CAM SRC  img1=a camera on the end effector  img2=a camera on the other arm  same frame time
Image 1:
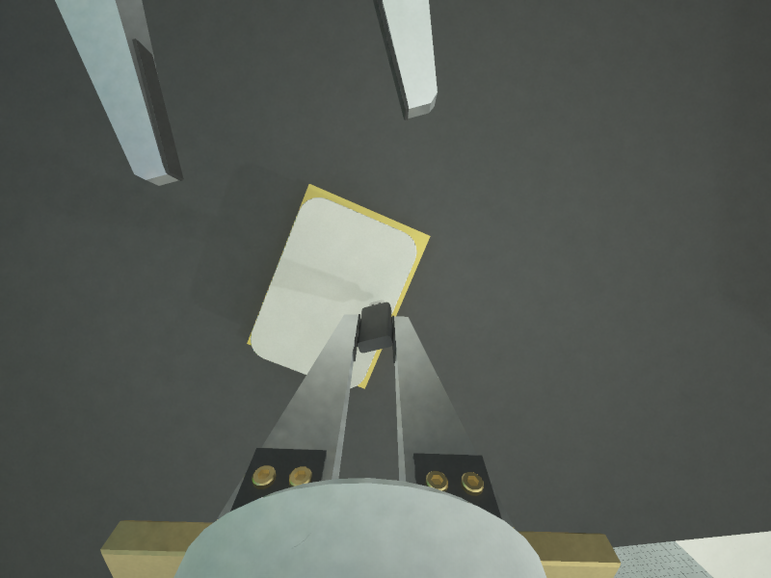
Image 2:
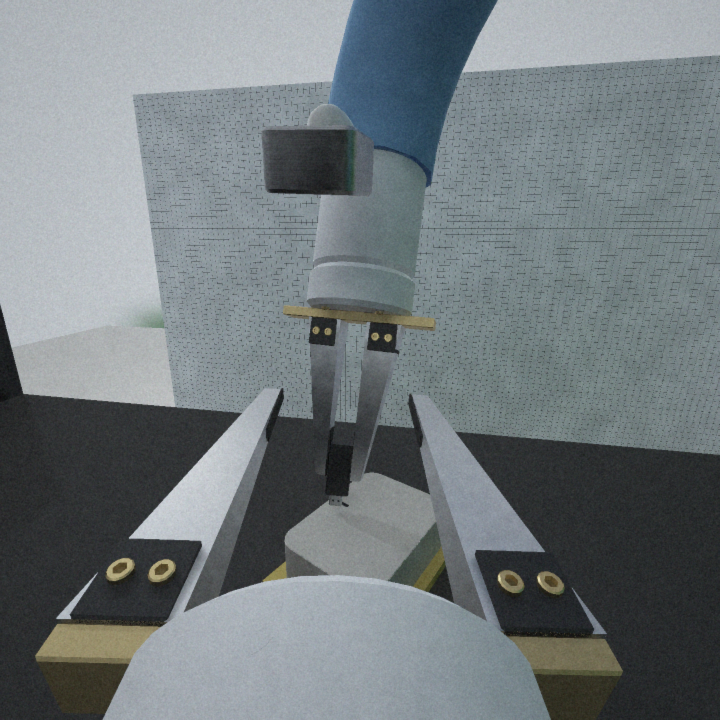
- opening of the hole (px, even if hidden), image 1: (370, 315)
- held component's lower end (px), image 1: (376, 303)
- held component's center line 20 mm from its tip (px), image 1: (376, 321)
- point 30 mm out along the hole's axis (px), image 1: (370, 328)
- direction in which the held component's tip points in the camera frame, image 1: [0.00, -0.41, 0.91]
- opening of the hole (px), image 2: (343, 503)
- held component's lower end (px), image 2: (335, 505)
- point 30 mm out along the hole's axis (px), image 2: (343, 463)
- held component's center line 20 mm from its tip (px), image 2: (338, 474)
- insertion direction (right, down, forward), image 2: [-0.01, 0.96, 0.28]
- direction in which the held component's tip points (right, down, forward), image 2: [-0.12, 0.99, 0.00]
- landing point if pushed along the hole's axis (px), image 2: (335, 510)
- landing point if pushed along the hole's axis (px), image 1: (376, 302)
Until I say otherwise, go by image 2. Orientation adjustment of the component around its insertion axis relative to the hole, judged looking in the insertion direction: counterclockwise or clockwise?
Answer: clockwise
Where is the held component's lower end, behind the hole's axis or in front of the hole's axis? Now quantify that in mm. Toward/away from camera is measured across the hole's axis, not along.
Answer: 6.2 mm in front
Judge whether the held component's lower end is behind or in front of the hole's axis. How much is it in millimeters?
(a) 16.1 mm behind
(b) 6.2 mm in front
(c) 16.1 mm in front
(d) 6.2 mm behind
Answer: b
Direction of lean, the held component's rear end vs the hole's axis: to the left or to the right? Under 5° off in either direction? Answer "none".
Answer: right
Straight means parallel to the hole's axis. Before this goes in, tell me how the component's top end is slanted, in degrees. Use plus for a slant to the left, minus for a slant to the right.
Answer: -7°
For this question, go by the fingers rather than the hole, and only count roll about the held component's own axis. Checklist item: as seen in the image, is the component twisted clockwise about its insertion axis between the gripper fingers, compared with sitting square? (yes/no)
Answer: No
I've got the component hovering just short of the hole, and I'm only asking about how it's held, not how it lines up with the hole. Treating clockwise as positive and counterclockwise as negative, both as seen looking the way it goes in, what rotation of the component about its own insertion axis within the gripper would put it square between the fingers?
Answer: 18°
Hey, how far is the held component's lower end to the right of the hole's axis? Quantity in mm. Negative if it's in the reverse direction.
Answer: -5.3
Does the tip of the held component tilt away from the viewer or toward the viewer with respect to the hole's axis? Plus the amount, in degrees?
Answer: 16° toward
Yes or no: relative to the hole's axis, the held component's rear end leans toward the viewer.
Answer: no
